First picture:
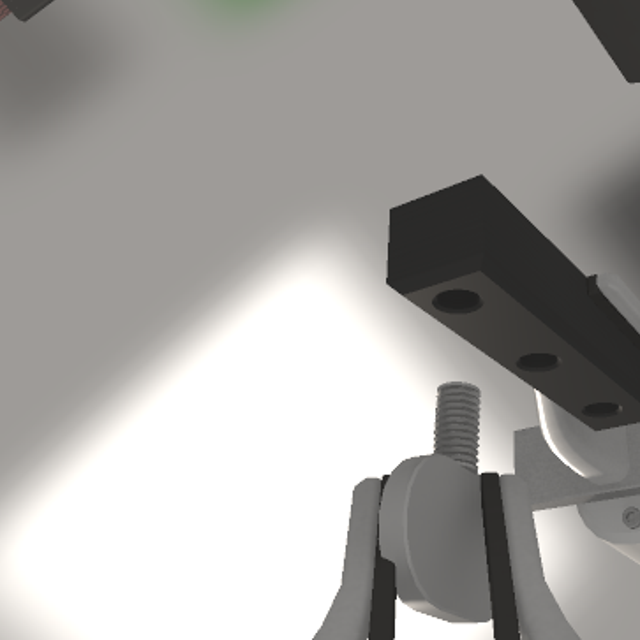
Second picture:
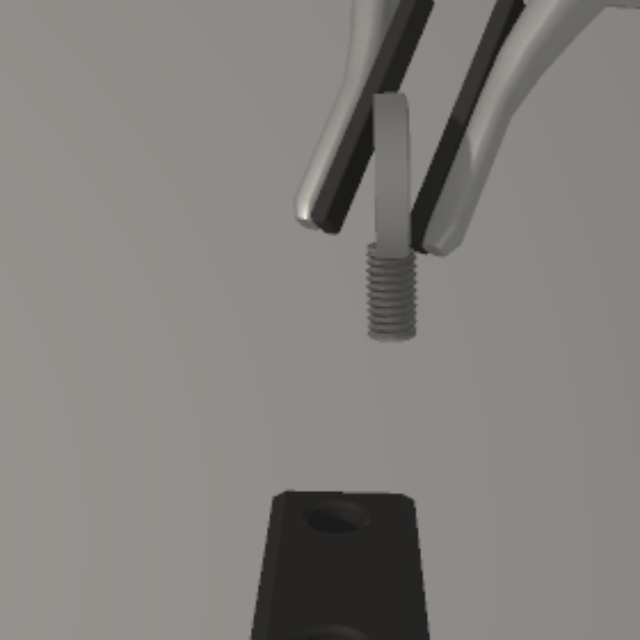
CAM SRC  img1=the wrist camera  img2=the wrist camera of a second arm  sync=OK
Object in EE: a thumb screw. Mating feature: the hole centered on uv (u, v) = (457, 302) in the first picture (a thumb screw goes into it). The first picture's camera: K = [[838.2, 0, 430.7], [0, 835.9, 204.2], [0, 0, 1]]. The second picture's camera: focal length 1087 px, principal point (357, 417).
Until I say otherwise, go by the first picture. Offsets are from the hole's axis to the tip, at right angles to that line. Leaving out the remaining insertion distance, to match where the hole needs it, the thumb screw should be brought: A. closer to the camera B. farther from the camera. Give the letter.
B

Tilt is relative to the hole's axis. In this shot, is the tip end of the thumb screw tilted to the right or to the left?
It's tilted to the right.
